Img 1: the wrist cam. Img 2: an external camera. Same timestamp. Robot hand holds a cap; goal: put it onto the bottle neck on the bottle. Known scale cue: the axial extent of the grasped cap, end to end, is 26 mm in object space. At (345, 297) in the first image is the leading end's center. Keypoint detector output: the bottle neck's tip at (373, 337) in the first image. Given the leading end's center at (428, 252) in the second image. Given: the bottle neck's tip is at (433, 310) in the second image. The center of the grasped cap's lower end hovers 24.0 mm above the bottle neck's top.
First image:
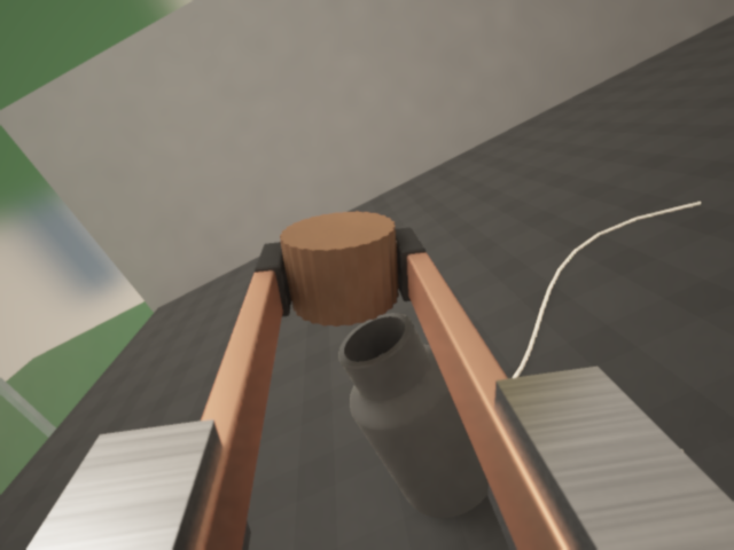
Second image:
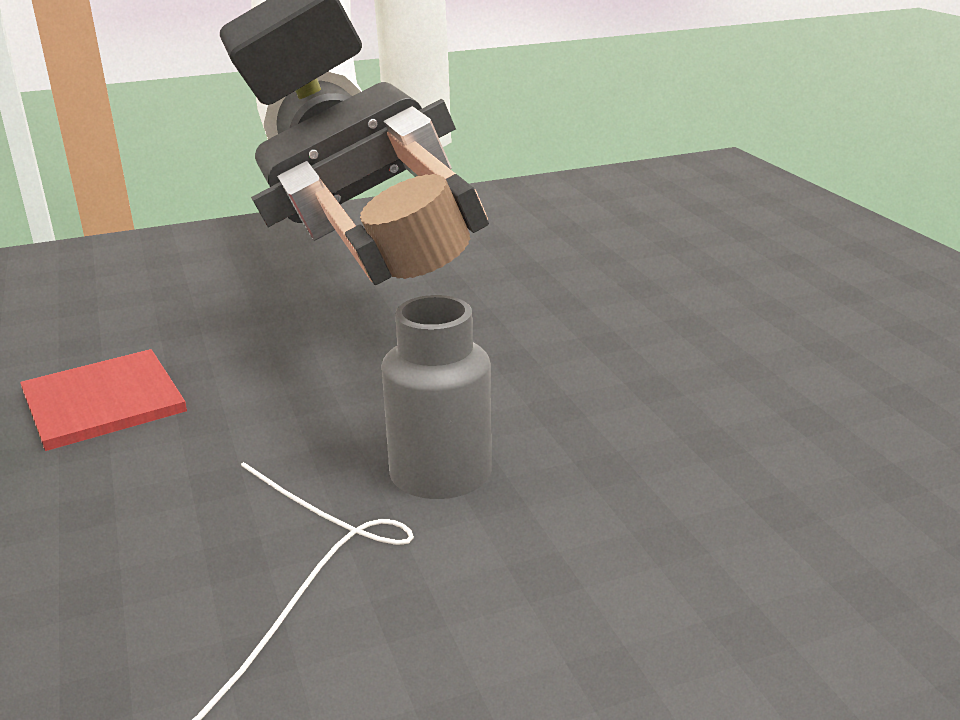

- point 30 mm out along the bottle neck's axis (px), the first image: (339, 276)
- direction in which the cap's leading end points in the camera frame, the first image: [0.08, 0.90, 0.43]
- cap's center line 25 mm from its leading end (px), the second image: (403, 201)
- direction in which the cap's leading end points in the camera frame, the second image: [0.37, 0.78, 0.51]
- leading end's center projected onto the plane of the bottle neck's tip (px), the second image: (430, 304)
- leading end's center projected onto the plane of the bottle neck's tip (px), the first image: (374, 347)

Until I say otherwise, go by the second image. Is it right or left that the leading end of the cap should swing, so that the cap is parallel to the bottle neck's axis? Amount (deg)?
left, 21 degrees

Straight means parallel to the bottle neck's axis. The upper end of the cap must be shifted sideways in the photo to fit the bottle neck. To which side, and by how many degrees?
Right, 21°

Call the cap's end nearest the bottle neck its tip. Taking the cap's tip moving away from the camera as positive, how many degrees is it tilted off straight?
3°

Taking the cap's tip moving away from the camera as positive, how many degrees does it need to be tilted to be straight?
-3°

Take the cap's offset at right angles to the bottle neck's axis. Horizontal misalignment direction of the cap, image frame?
left

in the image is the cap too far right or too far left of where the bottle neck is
too far left

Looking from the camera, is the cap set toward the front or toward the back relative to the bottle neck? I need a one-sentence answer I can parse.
It is set toward the back.
